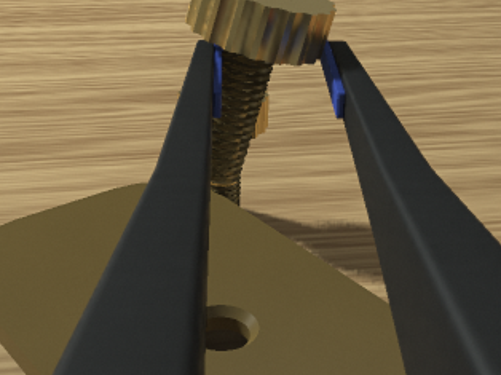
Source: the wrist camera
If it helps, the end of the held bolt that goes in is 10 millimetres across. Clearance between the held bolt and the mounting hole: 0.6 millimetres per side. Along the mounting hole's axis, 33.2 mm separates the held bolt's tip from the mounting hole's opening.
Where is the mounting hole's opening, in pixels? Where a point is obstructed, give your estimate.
[221, 327]
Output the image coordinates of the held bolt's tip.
[212, 173]
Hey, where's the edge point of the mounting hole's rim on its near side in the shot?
[221, 345]
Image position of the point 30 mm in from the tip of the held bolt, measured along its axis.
[258, 17]
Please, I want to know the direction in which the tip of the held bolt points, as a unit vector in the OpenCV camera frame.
[-0.27, 0.91, 0.31]
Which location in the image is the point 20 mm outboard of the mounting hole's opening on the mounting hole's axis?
[221, 235]
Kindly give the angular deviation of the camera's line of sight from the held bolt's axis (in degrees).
65°
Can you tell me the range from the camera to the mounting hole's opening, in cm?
18.7 cm
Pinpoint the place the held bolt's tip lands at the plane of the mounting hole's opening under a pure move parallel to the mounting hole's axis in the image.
[211, 330]
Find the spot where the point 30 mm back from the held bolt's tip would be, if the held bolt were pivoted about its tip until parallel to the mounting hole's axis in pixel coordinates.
[212, 12]
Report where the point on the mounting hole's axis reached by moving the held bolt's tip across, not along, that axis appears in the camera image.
[222, 170]
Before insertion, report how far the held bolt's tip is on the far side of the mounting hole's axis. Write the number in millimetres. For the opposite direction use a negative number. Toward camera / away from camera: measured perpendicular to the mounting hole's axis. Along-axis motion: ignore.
-1.1
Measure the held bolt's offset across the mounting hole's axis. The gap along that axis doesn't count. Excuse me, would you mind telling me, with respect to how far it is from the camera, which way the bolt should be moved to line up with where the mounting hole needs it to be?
Farther from the camera
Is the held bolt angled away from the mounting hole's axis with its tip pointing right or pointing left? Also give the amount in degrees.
left, 15°
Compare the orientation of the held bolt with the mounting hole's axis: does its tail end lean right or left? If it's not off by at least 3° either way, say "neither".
right
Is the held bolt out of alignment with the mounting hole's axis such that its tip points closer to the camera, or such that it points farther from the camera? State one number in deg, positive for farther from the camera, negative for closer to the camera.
-1
